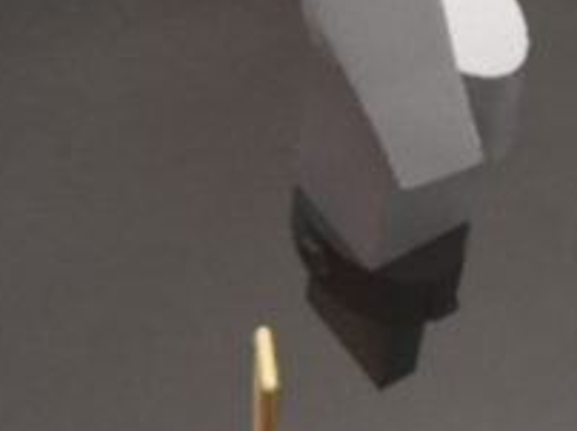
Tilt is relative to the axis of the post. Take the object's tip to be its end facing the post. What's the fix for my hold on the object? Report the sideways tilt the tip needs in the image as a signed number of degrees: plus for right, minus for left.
3.5°

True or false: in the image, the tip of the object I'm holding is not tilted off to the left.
False

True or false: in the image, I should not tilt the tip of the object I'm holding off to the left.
True

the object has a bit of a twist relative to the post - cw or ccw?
ccw

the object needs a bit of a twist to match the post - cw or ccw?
cw

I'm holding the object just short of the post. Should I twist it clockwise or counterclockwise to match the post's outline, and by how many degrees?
Clockwise, 30.1 degrees.

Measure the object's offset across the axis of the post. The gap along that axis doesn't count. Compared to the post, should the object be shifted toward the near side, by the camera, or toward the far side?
Toward the near side, 1.3 mm.

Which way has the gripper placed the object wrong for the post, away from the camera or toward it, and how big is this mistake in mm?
Away from the camera, 1.3 mm.

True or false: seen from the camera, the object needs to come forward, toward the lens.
True

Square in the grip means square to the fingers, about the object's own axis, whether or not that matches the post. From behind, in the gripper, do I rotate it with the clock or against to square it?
with

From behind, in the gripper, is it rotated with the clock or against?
against

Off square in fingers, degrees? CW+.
-30.6°

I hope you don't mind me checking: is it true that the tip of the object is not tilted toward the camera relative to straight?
Yes

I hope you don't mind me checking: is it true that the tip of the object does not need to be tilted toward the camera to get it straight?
No

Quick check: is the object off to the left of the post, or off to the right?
It's off to the right.
